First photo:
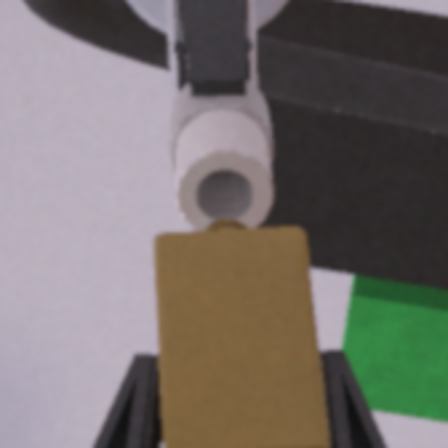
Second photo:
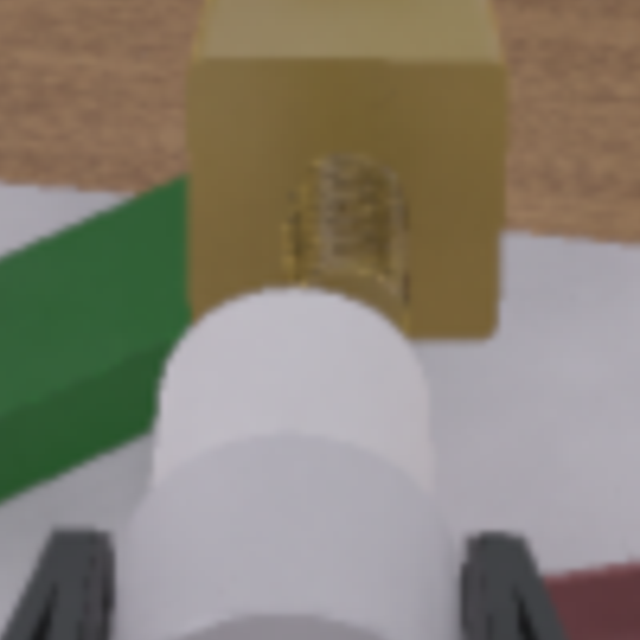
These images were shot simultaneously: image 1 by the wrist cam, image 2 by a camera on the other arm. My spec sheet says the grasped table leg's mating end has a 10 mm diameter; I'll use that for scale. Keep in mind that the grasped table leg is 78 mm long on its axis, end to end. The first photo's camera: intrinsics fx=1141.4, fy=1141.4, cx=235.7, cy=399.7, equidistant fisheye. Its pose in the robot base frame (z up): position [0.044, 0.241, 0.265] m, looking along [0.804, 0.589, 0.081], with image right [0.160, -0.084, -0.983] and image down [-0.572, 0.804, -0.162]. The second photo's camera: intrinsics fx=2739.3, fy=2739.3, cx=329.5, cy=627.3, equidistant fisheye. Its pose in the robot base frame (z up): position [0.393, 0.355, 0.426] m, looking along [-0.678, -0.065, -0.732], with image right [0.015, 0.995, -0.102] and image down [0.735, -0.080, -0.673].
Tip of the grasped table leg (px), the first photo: (226, 239)
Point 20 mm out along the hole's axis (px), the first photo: (228, 243)
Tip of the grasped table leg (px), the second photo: (346, 324)
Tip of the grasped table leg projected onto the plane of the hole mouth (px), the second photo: (346, 403)
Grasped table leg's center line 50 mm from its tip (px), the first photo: (239, 393)
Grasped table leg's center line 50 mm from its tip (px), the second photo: (346, 62)
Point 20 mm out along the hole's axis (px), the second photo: (298, 272)
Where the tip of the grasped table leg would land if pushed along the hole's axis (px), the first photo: (224, 212)
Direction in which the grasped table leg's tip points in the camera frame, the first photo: [-0.05, -0.59, 0.80]
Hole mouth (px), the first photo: (224, 195)
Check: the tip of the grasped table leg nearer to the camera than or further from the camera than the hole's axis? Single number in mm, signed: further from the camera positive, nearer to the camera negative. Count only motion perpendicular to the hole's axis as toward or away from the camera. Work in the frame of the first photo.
3.7
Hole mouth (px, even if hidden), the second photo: (294, 403)
